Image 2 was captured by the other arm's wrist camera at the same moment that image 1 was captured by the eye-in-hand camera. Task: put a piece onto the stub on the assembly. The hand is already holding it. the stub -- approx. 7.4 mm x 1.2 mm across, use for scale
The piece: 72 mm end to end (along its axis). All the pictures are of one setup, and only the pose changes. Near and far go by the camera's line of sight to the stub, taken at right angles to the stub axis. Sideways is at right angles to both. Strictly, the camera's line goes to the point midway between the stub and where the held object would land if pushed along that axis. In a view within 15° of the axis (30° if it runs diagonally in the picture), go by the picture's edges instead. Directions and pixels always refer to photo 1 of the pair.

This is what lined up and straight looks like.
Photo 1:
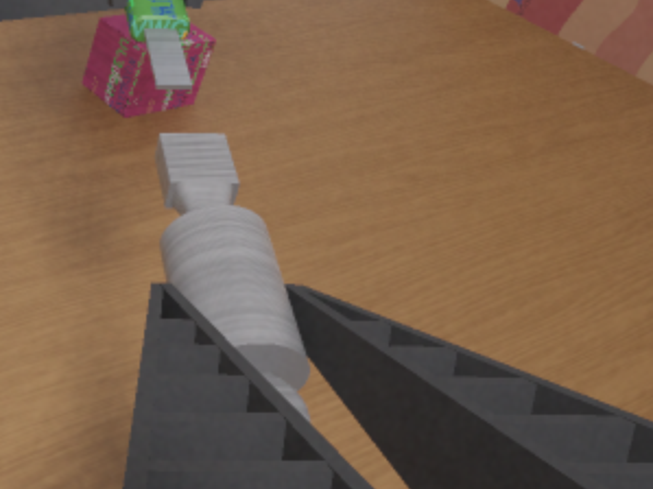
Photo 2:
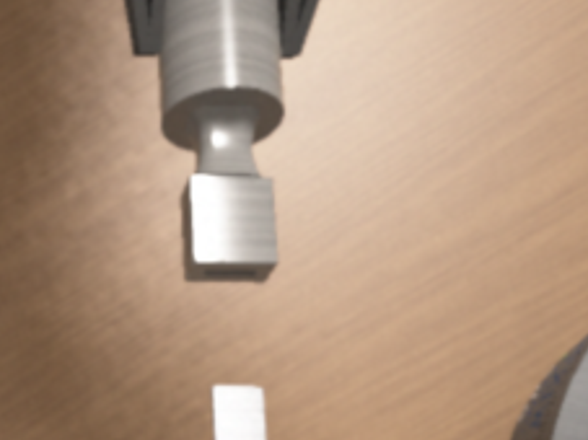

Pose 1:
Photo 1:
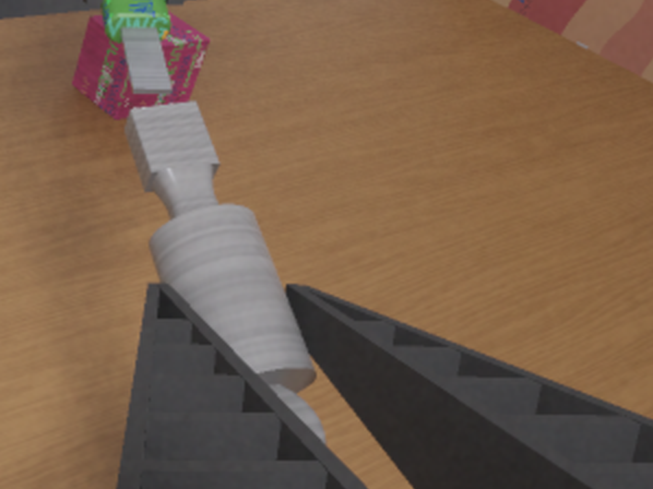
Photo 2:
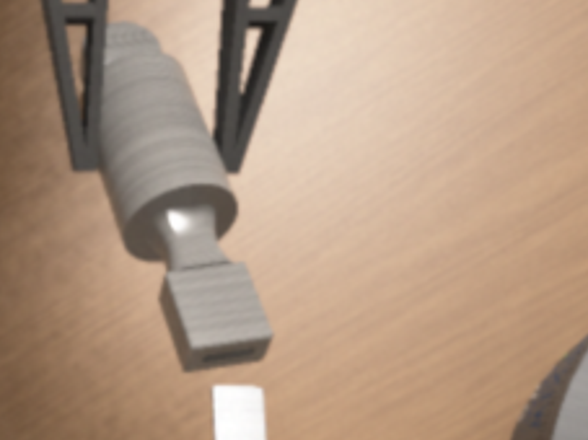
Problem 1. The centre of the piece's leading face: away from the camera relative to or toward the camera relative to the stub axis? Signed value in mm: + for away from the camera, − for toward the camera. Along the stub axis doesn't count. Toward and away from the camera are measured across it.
1.2
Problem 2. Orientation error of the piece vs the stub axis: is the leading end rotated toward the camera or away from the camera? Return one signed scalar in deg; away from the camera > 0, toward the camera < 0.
-16
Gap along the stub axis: 5.7 mm

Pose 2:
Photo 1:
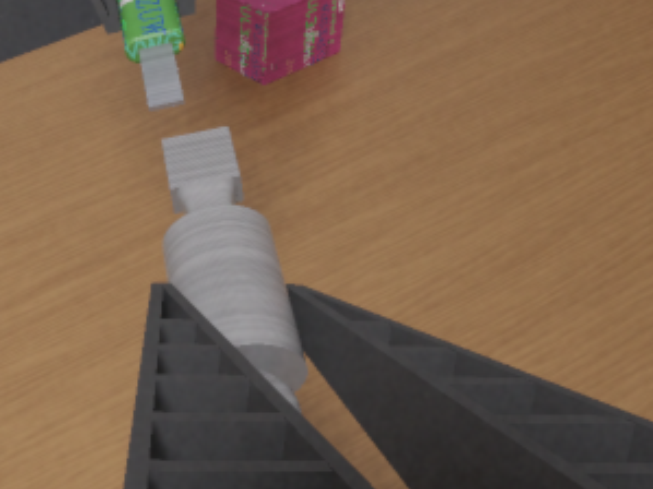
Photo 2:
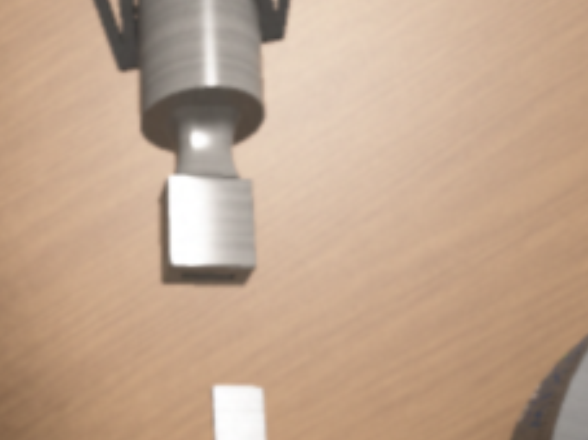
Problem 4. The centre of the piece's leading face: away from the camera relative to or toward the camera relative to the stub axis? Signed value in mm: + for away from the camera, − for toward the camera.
-2.6
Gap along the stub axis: 16.7 mm

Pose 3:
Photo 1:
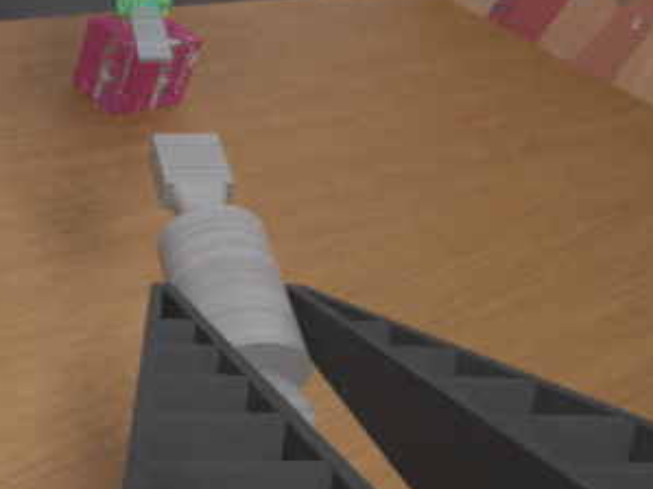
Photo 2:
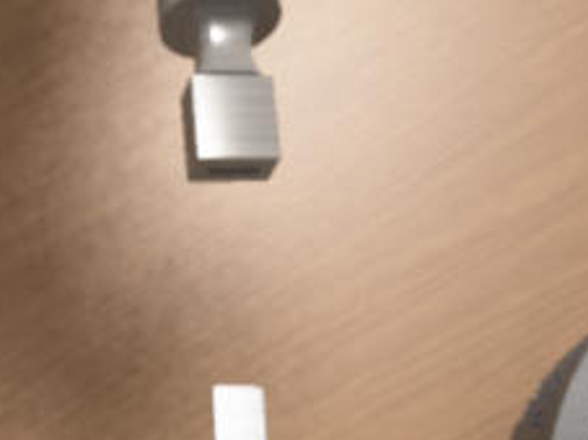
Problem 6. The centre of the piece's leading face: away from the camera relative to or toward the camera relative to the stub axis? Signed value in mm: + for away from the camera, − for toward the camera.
-3.2
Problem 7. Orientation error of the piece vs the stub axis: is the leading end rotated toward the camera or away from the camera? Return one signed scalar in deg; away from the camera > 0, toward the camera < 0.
-1
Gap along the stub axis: 33.9 mm

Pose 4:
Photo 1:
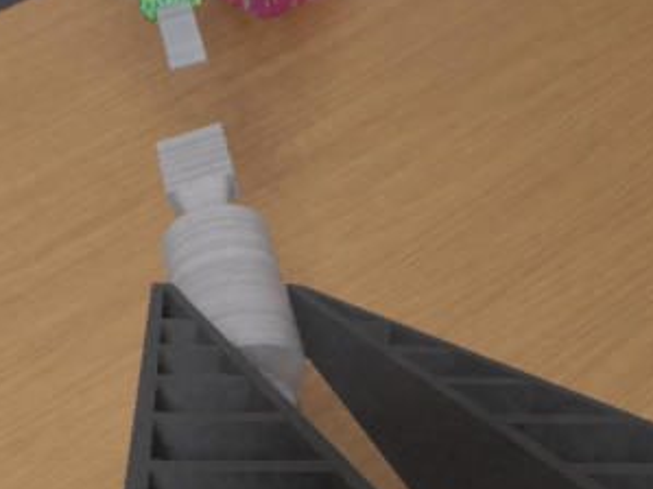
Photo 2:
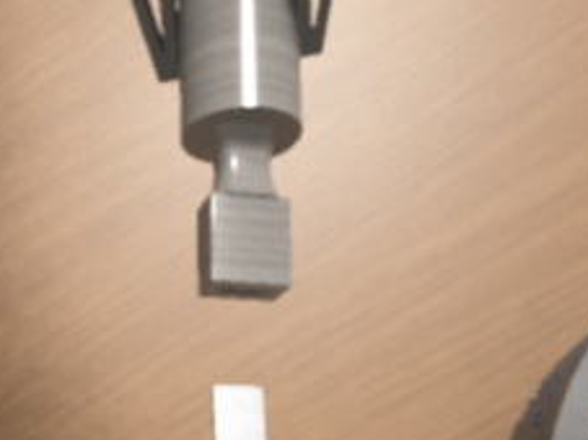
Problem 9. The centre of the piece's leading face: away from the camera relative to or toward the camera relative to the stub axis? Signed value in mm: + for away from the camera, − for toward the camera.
3.8
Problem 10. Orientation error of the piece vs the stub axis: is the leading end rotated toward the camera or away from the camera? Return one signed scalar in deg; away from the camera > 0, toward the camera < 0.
3
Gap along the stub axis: 17.5 mm
